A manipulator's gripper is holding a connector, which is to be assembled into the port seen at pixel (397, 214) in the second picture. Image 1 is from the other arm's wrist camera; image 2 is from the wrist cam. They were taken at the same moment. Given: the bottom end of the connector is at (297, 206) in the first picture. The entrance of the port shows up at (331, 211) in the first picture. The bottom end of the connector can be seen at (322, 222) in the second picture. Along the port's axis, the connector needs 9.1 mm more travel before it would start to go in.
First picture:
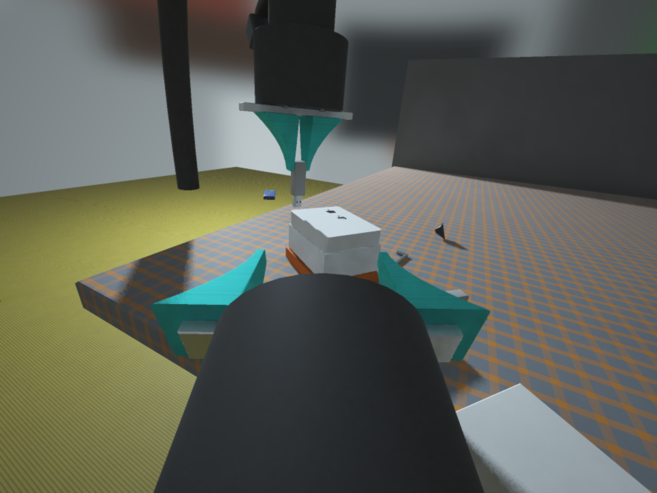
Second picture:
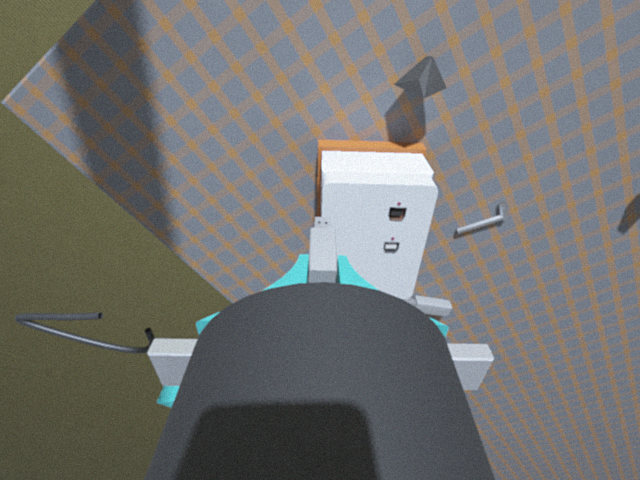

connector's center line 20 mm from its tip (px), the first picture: (297, 186)
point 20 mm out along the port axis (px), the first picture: (332, 193)
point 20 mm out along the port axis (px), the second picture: (403, 235)
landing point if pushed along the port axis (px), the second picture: (322, 213)
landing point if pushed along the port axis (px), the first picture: (296, 215)
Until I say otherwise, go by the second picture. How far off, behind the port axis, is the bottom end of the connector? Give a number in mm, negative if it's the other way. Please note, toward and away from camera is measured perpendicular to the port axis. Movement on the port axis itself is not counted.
-8
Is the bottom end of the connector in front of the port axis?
yes
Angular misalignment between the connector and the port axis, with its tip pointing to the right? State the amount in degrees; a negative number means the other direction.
-0.6
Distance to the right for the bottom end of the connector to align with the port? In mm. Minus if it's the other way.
40
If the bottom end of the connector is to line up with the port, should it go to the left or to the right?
right
